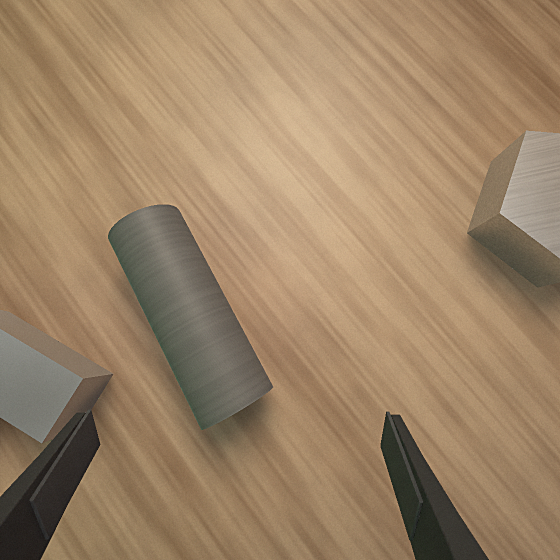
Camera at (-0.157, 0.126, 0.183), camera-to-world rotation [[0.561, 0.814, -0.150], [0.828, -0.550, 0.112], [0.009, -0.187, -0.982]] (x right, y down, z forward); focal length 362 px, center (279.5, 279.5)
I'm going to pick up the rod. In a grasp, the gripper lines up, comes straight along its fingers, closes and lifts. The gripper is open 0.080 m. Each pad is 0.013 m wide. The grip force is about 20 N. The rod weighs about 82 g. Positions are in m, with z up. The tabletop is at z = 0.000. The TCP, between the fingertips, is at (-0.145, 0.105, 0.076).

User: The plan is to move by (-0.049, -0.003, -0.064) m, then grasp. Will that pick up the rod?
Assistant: Yes

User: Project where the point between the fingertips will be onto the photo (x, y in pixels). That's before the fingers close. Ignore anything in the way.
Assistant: (191, 312)

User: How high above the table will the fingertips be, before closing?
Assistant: 0.011 m
